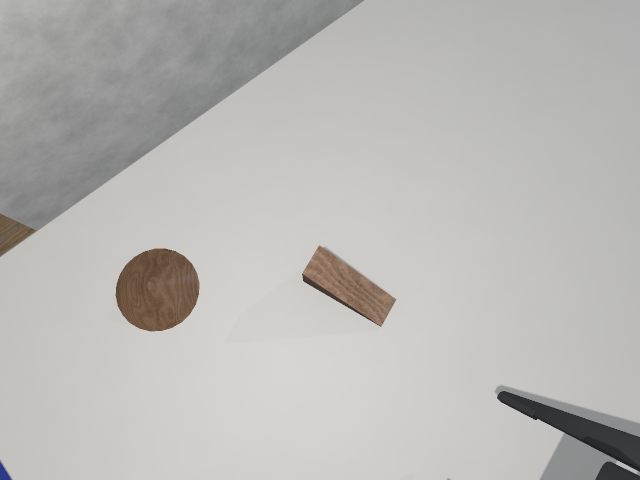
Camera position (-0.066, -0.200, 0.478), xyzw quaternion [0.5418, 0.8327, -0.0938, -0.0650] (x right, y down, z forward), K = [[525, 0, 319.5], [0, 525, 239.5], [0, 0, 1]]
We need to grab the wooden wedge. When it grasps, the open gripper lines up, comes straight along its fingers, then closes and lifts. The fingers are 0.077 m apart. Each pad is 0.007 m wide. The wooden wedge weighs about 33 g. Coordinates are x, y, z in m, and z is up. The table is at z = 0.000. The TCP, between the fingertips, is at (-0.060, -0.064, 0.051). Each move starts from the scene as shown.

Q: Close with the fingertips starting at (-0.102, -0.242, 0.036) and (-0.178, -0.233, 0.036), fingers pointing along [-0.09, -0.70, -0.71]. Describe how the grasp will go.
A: It's held firmly, and lifts cleanly.

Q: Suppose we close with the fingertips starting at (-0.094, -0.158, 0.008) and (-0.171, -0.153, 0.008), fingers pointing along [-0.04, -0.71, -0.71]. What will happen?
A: The fingers miss it, and close on air.

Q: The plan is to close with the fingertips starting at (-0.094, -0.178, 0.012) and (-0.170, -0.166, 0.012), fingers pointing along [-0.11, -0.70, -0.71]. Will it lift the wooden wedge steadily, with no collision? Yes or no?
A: No
